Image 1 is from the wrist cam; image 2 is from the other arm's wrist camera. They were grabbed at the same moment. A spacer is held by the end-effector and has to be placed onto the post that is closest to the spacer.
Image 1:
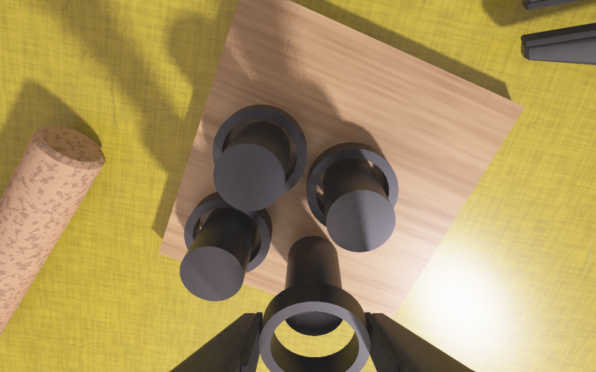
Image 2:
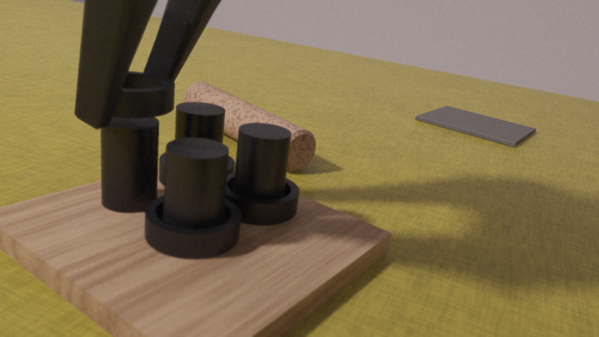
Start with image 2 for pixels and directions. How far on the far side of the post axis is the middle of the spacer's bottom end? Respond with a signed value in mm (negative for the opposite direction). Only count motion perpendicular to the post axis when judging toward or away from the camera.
+0.5
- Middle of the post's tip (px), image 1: [313, 311]
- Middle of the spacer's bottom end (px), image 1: [314, 325]
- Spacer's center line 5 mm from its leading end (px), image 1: [314, 336]
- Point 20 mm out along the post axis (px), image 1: [314, 356]
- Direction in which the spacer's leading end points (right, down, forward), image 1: [0.03, -0.35, 0.94]
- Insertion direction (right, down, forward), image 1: [0.03, -0.35, 0.94]
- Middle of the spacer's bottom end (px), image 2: [127, 105]
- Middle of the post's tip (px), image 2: [130, 120]
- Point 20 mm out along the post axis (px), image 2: [130, 68]
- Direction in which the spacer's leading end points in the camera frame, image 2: [-0.13, 0.93, 0.35]
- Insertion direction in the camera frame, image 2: [-0.13, 0.93, 0.35]
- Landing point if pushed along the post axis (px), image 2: [127, 119]
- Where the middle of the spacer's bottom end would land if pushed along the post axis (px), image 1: [313, 313]
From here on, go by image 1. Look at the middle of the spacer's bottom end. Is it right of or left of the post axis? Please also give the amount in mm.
0.1 mm right
